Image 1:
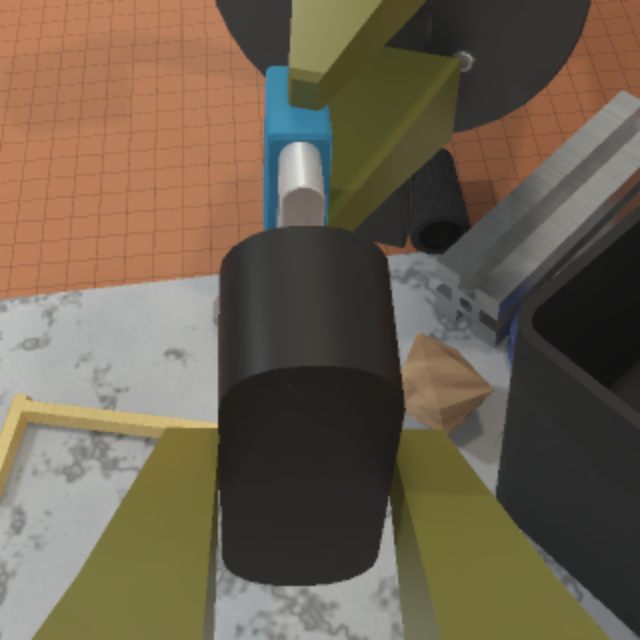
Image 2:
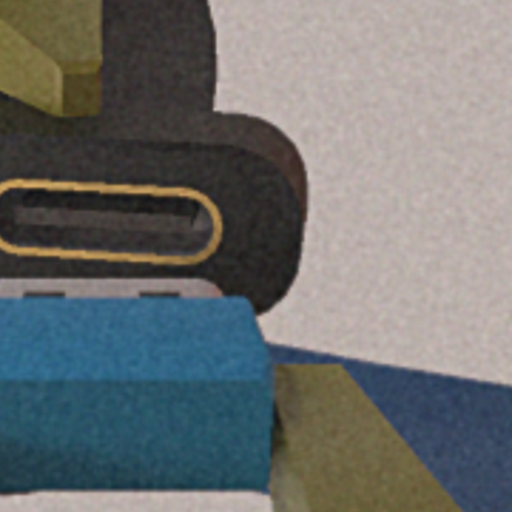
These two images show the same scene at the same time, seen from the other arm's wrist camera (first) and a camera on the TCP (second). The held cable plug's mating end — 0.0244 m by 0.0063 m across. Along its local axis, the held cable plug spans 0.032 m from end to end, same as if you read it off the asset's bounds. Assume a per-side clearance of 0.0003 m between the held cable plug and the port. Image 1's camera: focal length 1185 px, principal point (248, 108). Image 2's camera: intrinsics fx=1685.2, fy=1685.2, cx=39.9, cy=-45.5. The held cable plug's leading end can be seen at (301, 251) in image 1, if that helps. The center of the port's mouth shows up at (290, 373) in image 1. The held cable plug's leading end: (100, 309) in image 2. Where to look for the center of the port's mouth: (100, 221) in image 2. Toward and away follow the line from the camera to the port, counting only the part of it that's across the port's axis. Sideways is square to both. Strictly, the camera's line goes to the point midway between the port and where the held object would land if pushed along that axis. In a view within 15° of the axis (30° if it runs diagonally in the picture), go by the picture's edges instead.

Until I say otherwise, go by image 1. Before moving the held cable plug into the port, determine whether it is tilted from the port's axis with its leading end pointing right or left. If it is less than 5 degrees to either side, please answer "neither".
neither
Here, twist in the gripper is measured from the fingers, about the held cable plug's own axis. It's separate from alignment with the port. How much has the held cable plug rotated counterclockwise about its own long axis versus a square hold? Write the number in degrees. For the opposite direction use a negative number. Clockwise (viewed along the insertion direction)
0
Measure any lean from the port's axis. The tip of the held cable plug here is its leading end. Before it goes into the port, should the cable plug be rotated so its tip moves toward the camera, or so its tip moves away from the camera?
It should be rotated so its tip moves away from the camera.
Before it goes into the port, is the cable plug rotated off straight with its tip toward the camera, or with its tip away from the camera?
It's rotated with its tip toward the camera.
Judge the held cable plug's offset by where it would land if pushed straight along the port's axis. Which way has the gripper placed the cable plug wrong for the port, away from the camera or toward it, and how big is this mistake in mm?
Away from the camera, 3.7 mm.
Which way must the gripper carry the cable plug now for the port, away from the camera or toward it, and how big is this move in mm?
Toward the camera, 3.7 mm.
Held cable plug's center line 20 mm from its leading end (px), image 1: (294, 169)
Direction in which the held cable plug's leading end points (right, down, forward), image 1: [0.02, 0.57, -0.82]
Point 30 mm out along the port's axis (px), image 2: (50, 303)
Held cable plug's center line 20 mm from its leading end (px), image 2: (107, 382)
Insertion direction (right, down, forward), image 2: [0.19, -0.10, 0.98]
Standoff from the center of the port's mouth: 22.9 mm
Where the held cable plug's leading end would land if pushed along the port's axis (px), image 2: (132, 246)
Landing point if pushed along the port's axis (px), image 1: (308, 387)
